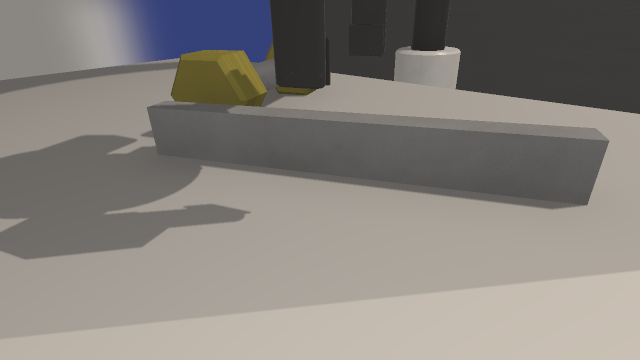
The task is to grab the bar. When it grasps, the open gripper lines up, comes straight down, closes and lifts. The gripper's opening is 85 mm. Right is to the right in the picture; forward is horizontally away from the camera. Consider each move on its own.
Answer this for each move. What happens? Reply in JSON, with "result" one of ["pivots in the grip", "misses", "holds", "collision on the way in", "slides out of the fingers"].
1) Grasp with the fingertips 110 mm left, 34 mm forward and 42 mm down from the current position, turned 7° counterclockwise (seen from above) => {"result": "collision on the way in"}
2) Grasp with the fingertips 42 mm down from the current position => {"result": "holds"}
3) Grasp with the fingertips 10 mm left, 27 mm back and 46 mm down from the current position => {"result": "holds"}
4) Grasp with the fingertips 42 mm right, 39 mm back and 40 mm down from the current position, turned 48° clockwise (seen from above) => {"result": "collision on the way in"}
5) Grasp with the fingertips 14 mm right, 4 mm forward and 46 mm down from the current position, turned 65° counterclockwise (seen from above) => {"result": "collision on the way in"}
